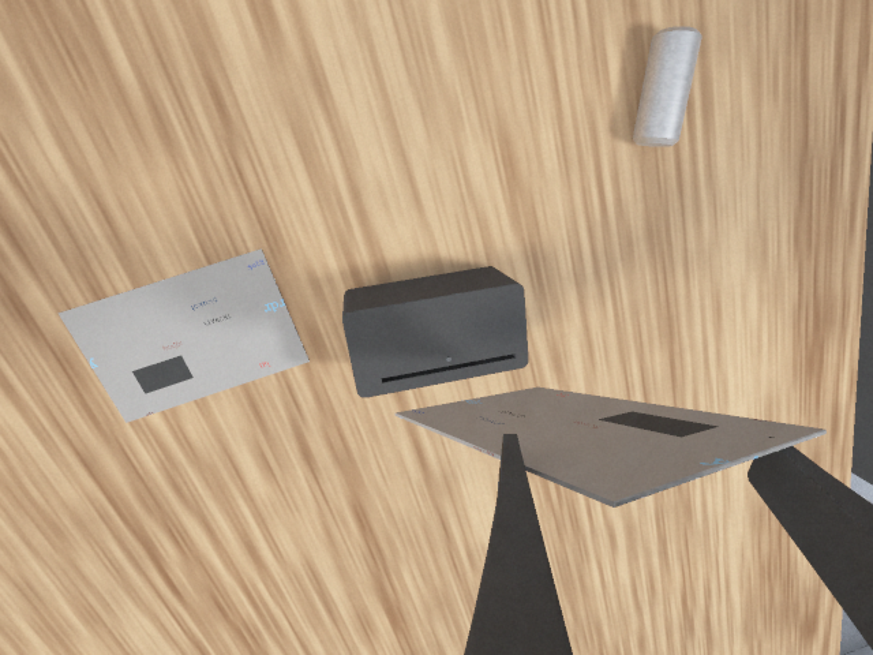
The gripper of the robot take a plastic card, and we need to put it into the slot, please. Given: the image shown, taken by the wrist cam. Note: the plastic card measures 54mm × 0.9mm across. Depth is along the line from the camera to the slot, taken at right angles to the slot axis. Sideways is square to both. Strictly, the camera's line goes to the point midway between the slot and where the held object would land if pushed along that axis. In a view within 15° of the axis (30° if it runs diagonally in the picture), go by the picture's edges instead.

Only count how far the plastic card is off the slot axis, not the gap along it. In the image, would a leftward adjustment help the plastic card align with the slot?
Yes
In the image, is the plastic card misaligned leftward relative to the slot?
No
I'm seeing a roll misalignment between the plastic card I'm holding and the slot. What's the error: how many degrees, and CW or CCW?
7.4° CW
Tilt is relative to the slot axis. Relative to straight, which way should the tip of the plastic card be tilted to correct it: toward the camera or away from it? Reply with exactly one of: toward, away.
toward
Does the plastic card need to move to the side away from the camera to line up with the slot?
Yes
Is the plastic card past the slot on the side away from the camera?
No
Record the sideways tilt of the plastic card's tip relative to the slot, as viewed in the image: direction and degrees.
Left, 22.6°
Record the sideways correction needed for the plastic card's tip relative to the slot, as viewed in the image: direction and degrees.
Right, 22.6°
